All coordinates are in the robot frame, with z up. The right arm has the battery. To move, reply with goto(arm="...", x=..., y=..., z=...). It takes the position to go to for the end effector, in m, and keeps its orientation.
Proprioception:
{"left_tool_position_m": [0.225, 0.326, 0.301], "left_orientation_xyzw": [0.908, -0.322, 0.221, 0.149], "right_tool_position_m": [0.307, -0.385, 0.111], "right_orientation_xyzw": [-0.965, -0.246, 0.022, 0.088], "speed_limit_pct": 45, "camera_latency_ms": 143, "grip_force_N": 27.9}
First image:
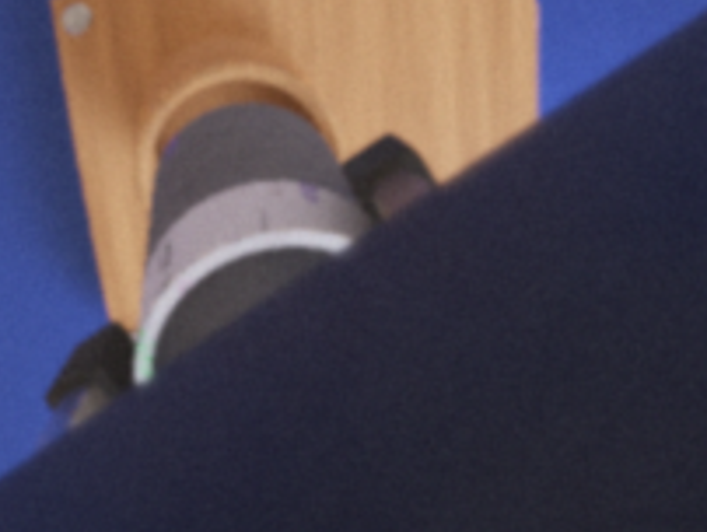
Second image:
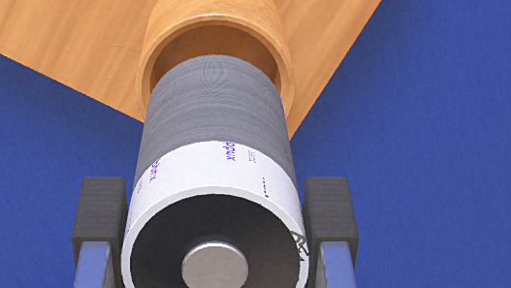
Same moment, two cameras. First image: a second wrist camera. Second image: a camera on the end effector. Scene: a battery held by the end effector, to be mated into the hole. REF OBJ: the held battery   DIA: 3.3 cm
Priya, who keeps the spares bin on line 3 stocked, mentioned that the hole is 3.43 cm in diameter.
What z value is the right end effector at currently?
0.111 m
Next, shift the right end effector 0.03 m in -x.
goto(arm="right", x=0.277, y=-0.385, z=0.111)
